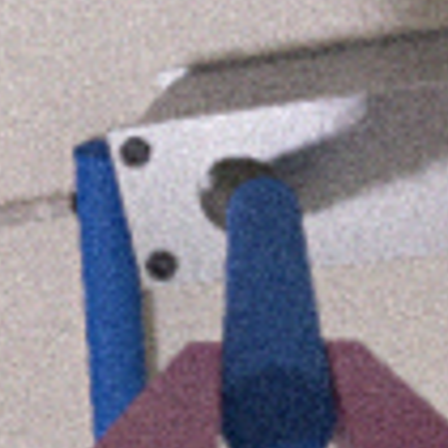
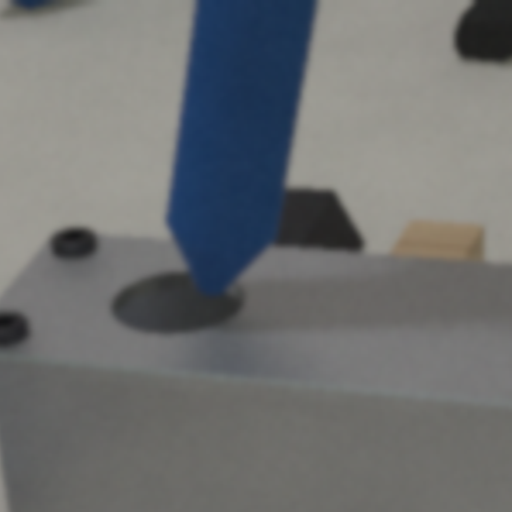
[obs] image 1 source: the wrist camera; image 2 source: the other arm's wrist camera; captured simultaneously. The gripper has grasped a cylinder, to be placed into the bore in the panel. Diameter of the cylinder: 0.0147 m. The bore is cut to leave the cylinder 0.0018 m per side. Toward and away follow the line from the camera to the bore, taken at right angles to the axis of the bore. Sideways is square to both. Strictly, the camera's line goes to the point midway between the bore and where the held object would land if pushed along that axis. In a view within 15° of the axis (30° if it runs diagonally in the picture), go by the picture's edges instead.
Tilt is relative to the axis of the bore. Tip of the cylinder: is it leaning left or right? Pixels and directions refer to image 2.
Left.
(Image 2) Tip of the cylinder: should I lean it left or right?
Right.
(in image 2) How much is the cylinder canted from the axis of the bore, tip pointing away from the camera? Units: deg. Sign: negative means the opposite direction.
1
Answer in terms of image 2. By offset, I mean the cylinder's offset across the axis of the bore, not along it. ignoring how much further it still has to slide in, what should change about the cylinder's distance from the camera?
make it farther
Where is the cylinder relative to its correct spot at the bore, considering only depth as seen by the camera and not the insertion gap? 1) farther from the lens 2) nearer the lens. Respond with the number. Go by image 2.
2
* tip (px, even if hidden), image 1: (263, 200)
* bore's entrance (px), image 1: (240, 196)
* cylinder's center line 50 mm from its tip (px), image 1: (269, 290)
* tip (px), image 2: (211, 289)
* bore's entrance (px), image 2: (178, 301)
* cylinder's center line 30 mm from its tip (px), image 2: (246, 64)
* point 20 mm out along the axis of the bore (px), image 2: (165, 157)
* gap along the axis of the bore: 0.25 cm
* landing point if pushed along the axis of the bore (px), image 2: (212, 306)
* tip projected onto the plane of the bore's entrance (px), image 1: (265, 196)
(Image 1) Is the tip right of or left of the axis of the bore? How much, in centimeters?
right, 0.46 cm
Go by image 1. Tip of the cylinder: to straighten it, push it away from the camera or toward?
Toward
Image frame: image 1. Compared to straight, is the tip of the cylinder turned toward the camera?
No
